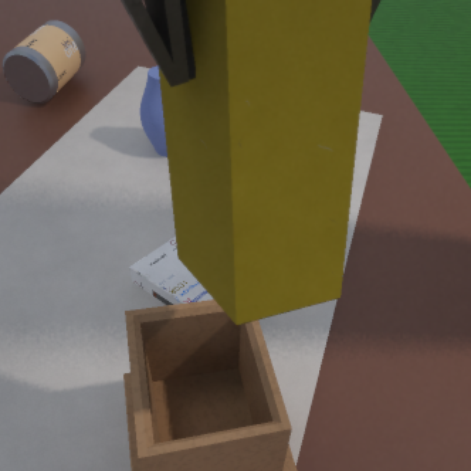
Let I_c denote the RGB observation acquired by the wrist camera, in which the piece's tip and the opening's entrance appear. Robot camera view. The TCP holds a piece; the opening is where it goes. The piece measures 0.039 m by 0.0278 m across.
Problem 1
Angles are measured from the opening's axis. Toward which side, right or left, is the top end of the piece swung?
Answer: left

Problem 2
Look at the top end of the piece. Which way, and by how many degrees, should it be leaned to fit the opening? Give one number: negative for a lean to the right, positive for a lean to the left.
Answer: -2.4°

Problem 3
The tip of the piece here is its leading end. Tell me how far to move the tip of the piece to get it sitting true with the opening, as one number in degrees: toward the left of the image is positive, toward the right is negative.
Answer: 2.4°

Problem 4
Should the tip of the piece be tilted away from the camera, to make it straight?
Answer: Yes

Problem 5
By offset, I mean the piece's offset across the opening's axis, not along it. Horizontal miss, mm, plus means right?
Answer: 14.7 mm

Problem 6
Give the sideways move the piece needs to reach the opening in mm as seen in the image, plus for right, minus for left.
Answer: -14.7 mm

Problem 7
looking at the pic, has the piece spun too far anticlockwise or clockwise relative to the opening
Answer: anticlockwise

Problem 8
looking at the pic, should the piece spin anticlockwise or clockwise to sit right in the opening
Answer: clockwise
